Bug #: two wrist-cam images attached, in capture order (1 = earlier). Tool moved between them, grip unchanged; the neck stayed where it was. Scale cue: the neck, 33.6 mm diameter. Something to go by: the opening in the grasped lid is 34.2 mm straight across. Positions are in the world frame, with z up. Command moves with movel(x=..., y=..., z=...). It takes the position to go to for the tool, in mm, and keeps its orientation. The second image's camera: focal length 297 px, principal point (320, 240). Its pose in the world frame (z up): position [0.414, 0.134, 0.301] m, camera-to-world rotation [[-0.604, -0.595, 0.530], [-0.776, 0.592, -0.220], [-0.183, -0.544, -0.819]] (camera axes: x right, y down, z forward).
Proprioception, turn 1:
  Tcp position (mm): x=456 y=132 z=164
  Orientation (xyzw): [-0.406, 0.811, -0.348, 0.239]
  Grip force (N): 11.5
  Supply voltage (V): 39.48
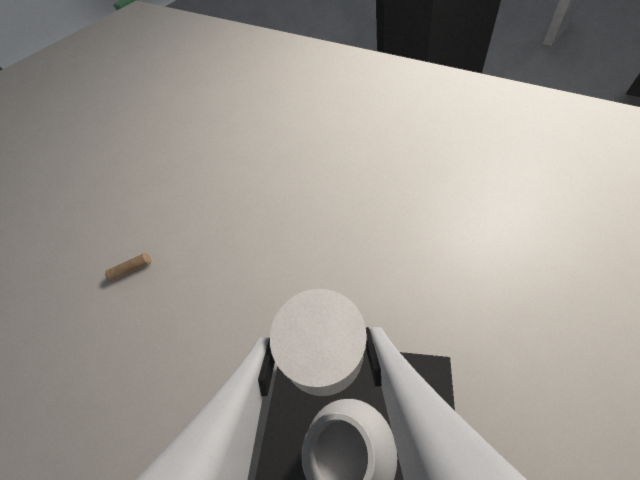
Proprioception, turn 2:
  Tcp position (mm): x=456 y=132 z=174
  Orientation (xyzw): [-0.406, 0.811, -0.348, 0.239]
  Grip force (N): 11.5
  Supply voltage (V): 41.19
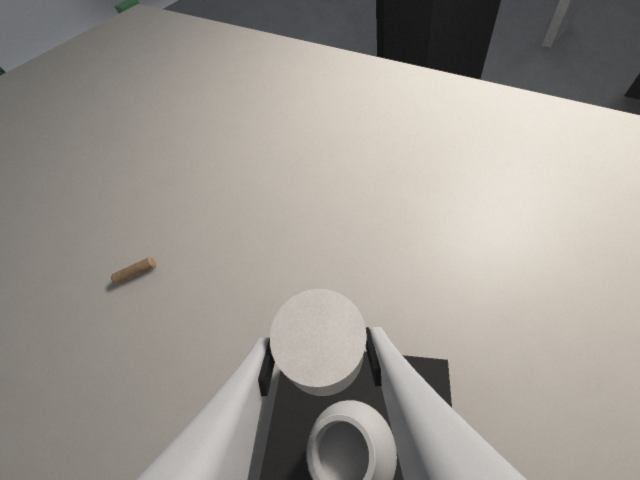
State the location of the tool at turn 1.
x=456 y=132 z=164

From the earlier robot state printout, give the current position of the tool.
x=456 y=132 z=174

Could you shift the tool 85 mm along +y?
movel(x=456, y=217, z=174)

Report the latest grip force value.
11.5 N
